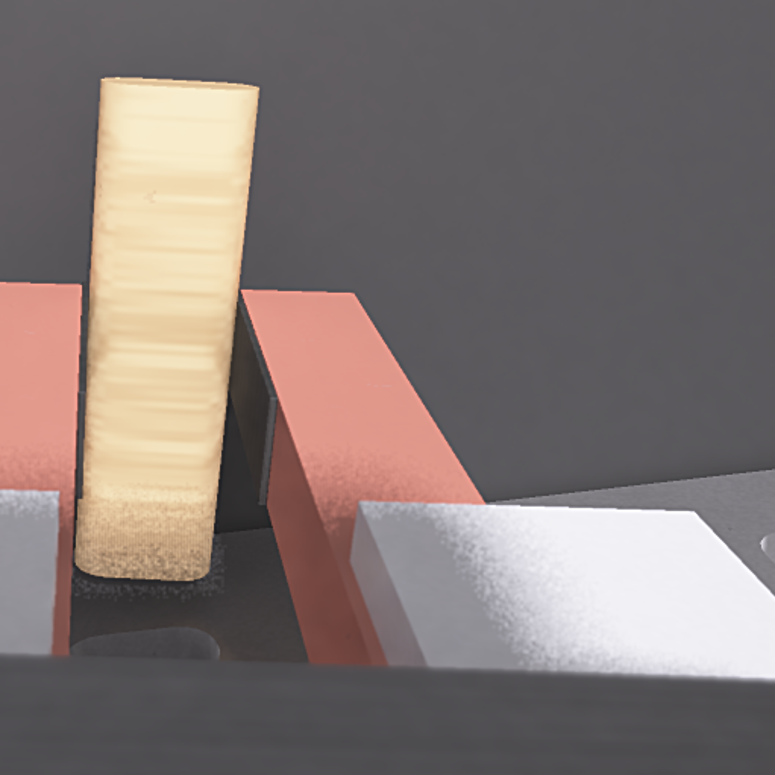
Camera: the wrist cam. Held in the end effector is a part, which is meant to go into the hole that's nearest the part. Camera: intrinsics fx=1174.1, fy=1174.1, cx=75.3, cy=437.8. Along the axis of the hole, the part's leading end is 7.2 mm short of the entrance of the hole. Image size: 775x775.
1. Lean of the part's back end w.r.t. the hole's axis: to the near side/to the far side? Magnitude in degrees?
6.2 degrees to the far side
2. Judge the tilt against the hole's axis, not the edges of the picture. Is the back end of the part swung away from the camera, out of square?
Yes
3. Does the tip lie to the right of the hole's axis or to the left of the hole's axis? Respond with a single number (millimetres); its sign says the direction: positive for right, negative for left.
1.6
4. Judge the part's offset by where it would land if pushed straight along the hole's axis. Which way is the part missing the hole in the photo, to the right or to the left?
It's missing it to the right.
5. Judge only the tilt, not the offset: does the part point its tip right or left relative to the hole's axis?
Left
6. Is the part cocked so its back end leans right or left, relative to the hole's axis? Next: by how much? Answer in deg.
9.5 degrees right
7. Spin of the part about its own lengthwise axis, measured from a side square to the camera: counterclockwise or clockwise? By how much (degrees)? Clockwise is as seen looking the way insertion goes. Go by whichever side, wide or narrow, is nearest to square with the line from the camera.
4.3 degrees counterclockwise
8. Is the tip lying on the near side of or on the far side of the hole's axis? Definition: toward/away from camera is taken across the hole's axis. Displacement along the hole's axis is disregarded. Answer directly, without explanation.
Far side
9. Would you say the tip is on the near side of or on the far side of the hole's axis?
Far side
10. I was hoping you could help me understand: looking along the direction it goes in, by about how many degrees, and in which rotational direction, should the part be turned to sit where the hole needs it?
2.4° counterclockwise
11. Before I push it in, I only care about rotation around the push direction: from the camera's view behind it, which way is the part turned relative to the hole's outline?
Clockwise
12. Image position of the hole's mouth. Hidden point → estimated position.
x=140, y=657
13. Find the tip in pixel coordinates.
x=142, y=563
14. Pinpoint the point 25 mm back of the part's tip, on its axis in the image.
x=156, y=382
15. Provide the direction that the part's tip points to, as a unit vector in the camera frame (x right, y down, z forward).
[-0.05, 0.92, 0.38]
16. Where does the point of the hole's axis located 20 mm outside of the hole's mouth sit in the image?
x=124, y=524
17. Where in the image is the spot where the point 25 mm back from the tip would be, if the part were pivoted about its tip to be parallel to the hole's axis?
x=123, y=392
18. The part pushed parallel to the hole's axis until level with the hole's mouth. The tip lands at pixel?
x=147, y=607
